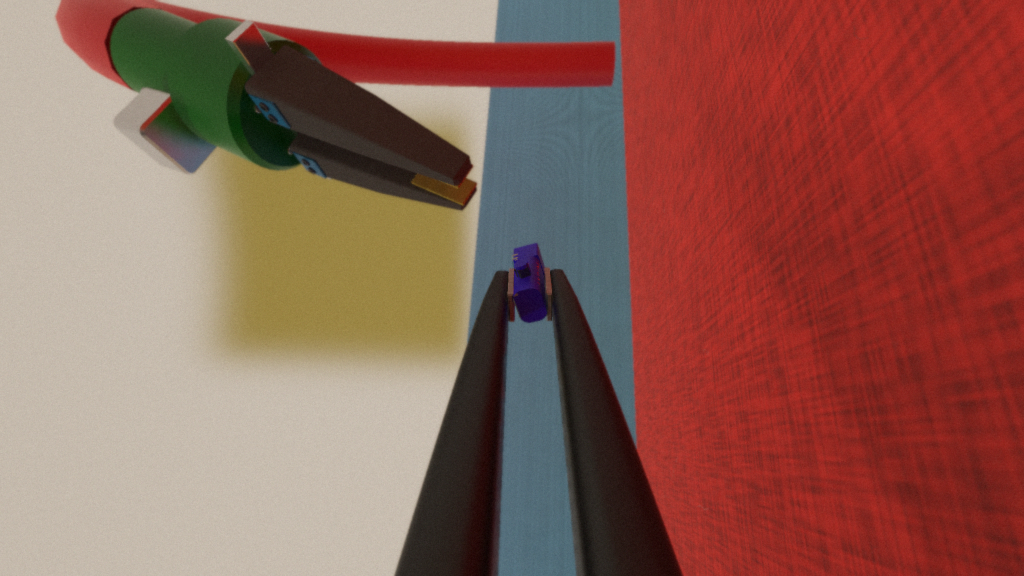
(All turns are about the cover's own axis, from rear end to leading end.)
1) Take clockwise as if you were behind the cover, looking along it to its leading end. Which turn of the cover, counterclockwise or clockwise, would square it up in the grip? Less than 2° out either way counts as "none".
Clockwise

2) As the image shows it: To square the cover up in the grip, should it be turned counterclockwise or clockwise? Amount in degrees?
Clockwise, 15°

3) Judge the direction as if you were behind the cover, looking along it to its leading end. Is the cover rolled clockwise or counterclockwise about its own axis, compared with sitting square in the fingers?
Counterclockwise

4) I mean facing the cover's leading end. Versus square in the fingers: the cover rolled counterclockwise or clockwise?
Clockwise
